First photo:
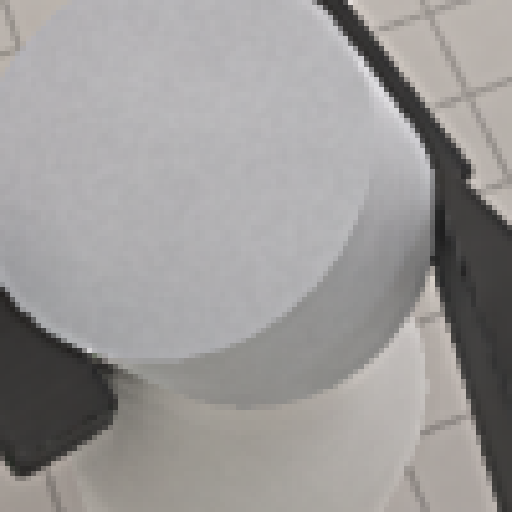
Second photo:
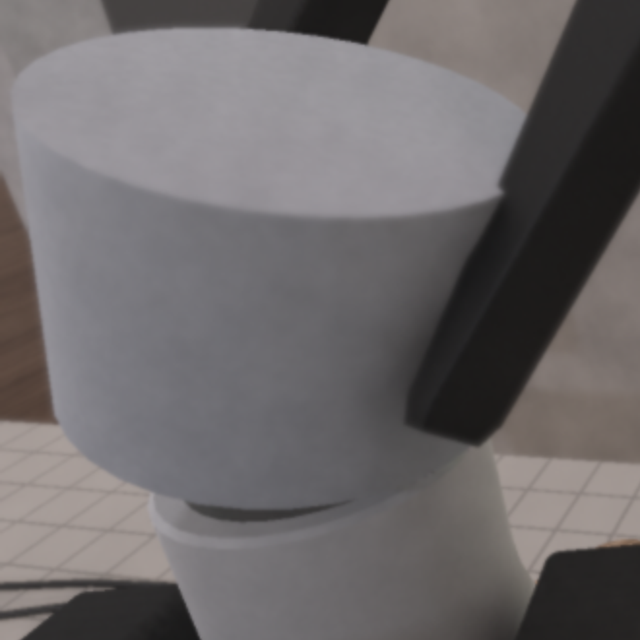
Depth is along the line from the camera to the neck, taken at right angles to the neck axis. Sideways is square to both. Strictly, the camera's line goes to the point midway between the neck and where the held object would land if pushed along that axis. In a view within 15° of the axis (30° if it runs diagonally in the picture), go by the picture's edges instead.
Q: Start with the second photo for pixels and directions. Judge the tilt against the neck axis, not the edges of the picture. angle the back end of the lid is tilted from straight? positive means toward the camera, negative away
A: +15°
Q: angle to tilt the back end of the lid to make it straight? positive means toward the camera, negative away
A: -15°
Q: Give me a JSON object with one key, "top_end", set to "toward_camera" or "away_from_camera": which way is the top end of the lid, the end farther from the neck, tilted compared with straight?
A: {"top_end": "toward_camera"}
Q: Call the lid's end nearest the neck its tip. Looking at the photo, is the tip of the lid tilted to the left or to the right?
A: To the left.
